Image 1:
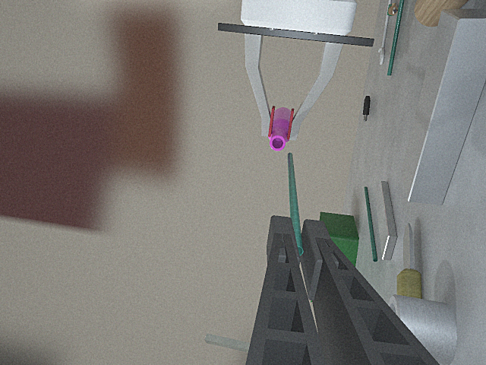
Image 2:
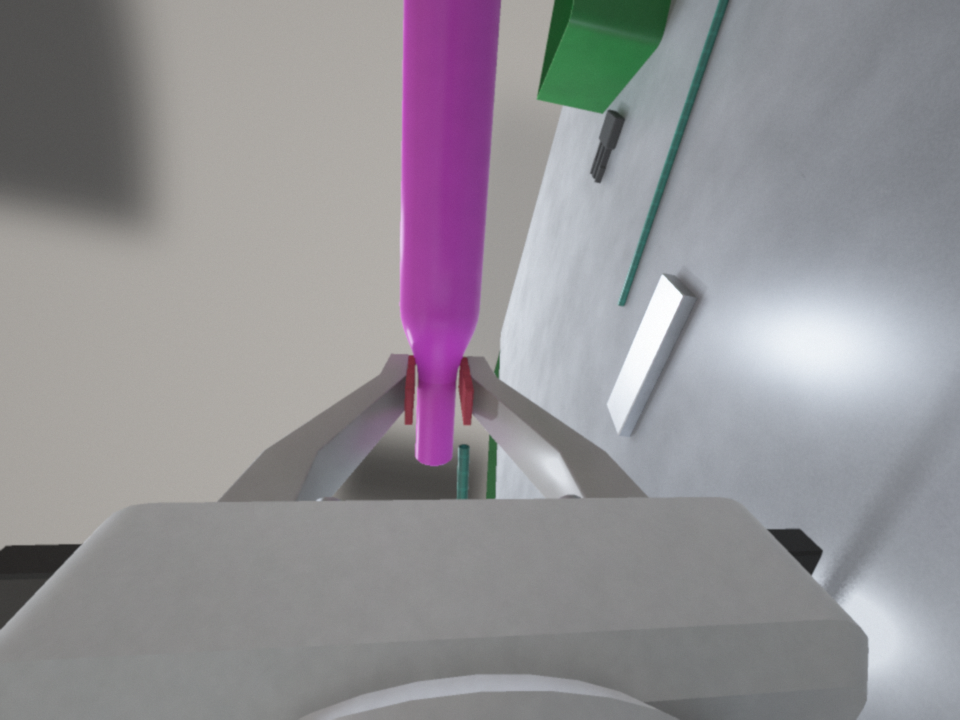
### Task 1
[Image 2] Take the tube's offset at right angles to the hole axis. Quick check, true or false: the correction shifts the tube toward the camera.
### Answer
True

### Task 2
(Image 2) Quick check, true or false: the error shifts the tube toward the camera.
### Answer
False

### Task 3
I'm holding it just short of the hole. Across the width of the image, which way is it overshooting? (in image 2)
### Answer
To the right.

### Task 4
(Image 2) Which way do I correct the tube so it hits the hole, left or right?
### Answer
left
